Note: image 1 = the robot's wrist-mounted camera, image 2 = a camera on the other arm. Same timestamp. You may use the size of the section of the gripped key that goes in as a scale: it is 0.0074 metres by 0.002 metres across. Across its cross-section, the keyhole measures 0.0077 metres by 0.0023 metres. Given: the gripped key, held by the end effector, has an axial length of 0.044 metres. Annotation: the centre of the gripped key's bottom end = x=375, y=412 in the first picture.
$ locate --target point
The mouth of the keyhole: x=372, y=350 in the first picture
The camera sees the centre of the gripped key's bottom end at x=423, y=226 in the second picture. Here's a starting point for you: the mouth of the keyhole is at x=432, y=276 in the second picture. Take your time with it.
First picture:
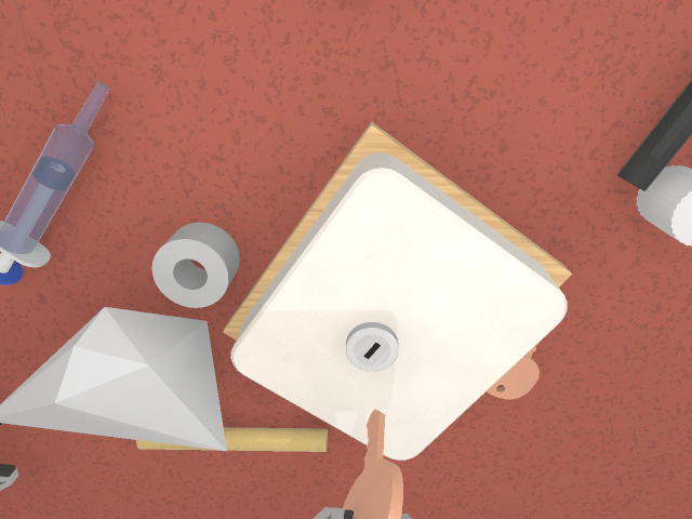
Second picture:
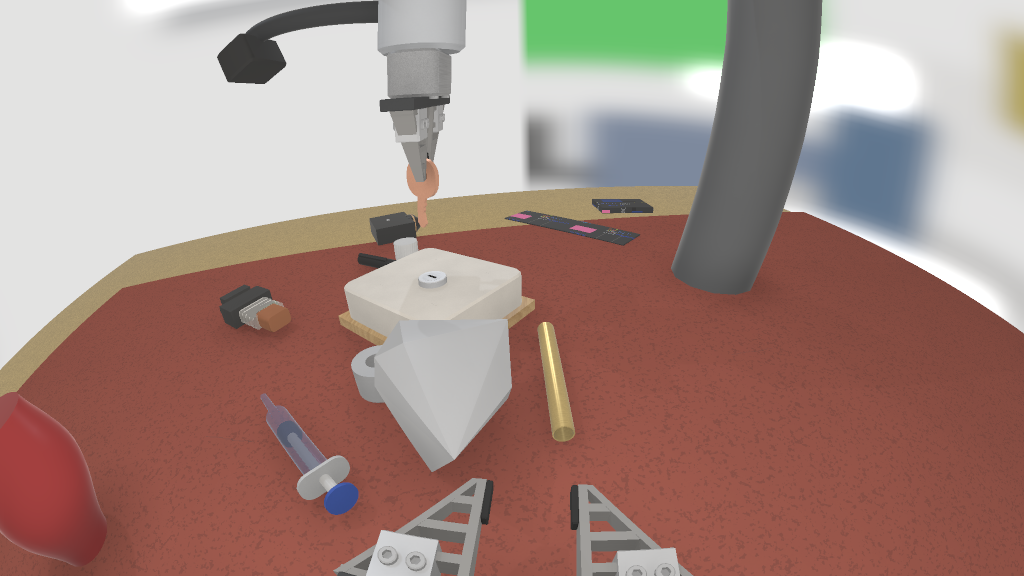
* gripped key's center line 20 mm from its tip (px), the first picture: x=371, y=471
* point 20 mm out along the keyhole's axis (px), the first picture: x=372, y=387
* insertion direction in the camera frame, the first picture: [0.04, -0.42, 0.91]
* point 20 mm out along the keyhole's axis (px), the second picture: x=428, y=248
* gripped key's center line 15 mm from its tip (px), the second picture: x=422, y=204
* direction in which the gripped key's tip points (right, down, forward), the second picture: [-0.07, 0.85, 0.51]
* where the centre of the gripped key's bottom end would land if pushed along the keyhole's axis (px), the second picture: x=429, y=276
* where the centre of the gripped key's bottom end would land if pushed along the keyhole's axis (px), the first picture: x=374, y=345

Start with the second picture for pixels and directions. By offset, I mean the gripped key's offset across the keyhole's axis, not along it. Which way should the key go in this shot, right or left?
It should go right.

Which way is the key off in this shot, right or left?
It's off to the left.

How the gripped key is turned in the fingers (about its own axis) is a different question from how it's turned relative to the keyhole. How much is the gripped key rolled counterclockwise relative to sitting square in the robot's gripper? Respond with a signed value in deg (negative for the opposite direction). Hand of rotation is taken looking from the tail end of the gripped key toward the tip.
-31.0

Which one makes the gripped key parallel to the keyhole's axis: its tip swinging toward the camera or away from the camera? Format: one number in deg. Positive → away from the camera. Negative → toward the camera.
-5.0

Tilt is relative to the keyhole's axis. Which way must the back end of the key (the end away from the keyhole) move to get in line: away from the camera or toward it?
Away from the camera

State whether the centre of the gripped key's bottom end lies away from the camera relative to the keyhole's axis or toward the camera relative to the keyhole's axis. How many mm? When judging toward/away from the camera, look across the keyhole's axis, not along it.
1.3 mm away

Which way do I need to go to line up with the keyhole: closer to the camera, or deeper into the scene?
Closer to the camera.

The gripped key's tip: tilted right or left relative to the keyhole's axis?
left

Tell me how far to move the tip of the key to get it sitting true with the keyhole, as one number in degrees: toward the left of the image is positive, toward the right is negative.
-4.2°
